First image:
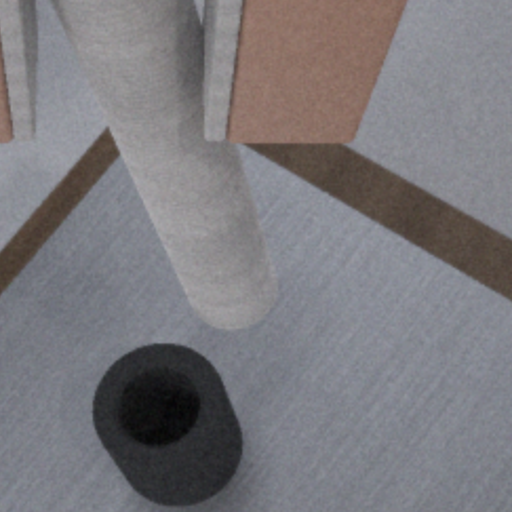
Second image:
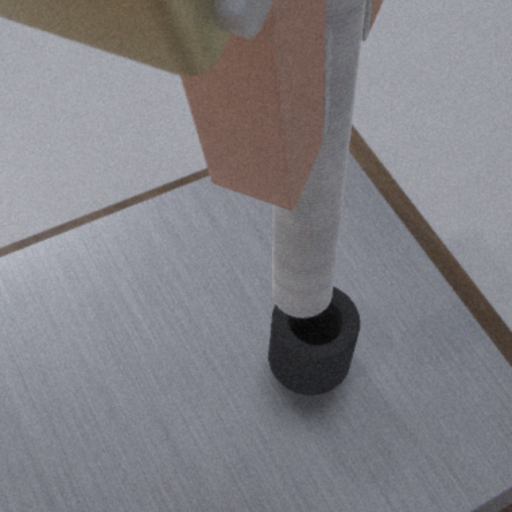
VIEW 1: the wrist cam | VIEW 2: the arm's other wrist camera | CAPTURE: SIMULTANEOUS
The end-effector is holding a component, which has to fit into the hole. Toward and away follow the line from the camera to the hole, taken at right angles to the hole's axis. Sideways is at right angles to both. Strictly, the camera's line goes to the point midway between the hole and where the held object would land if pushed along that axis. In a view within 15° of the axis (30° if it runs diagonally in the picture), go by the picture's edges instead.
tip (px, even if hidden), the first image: [233, 289]
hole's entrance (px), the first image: [158, 404]
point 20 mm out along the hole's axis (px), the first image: [122, 338]
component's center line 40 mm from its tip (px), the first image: [153, 77]
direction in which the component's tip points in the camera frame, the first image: [0.22, 0.36, 0.91]
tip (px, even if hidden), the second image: [302, 293]
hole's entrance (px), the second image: [316, 319]
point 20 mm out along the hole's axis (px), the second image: [327, 260]
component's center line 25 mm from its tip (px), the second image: [308, 186]
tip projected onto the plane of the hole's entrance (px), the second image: [289, 380]
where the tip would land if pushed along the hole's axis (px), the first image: [268, 397]
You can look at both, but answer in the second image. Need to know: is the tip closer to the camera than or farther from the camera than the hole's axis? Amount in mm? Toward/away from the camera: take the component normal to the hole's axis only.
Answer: closer, 12.9 mm
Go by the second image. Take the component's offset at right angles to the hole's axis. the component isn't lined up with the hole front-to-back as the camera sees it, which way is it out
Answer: forward, toward the camera
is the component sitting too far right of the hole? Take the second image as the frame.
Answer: no
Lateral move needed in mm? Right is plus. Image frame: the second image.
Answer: 3.0 mm
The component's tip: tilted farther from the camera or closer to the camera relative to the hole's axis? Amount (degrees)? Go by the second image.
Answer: closer, 1 degree
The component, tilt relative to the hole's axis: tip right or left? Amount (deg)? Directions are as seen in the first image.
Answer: right, 1 degree
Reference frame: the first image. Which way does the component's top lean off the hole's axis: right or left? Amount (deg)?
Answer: left, 1 degree
